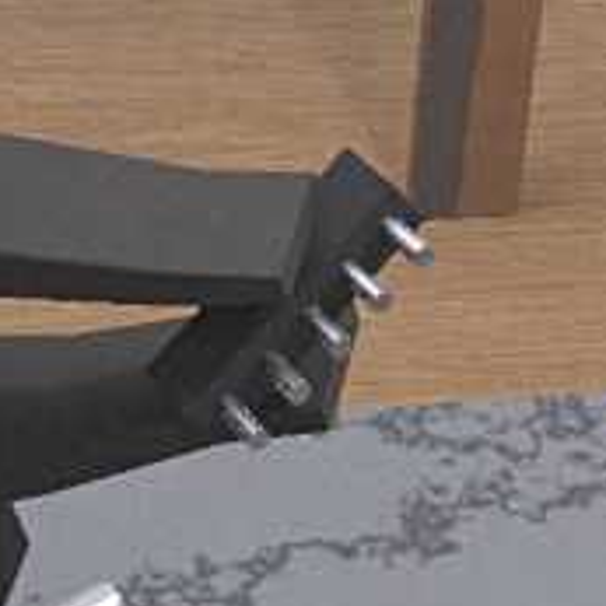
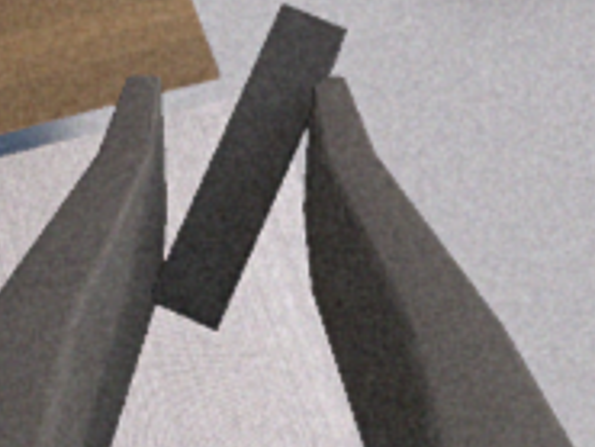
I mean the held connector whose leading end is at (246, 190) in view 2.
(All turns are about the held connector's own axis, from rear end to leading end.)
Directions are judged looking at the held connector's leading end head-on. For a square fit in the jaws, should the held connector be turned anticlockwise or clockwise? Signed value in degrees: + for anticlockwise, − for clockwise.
-24
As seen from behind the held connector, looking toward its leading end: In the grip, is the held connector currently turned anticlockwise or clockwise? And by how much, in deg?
clockwise, 24°
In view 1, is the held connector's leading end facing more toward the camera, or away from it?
toward
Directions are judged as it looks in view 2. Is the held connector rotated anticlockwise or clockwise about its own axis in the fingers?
clockwise
